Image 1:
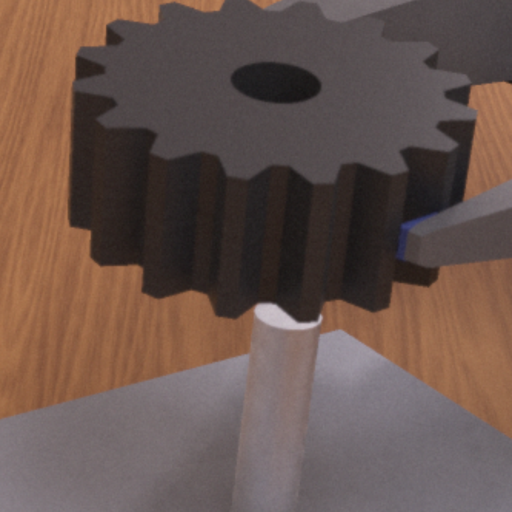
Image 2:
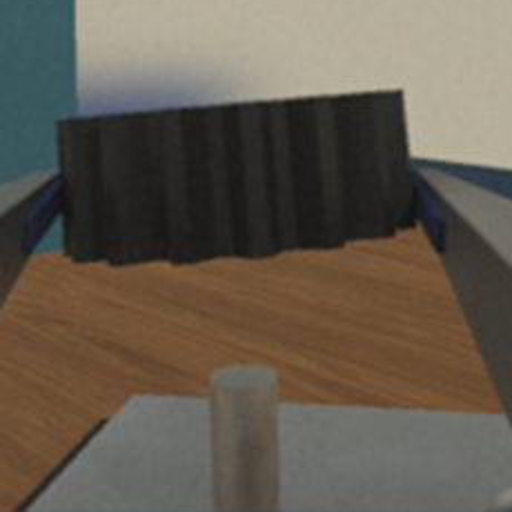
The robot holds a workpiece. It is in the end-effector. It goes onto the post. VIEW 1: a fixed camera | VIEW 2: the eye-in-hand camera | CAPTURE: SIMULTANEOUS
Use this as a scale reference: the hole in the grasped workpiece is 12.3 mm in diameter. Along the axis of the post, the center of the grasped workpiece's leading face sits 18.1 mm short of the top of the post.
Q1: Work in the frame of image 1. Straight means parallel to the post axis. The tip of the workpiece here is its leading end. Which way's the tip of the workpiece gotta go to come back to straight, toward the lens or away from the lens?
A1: Toward

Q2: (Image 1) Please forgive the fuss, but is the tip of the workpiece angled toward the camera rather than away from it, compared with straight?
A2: No

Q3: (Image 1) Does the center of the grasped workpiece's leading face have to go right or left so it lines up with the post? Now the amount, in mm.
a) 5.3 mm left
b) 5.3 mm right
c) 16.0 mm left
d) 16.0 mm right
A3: b

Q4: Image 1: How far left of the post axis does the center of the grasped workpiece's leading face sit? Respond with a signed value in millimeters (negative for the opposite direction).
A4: 5.3

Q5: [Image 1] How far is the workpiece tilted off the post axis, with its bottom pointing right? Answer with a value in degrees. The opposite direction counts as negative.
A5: 1

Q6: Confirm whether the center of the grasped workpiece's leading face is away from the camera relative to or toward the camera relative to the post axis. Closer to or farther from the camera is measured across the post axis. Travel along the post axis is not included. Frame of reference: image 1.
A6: toward

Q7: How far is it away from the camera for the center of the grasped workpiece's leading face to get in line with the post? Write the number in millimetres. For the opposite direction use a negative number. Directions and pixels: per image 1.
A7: 7.0
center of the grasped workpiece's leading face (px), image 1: (263, 215)
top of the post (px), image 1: (288, 314)
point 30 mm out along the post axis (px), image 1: (312, 122)
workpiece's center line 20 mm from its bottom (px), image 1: (275, 86)
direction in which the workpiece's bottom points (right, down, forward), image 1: [-0.10, 0.83, 0.55]
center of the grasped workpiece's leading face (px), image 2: (242, 238)
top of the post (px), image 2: (242, 376)
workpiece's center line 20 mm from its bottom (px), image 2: (231, 108)
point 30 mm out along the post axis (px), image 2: (237, 170)
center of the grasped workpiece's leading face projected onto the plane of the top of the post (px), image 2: (245, 356)
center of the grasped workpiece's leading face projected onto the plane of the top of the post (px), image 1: (249, 330)

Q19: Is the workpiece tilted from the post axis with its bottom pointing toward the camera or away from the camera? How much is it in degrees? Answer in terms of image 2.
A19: toward, 6°
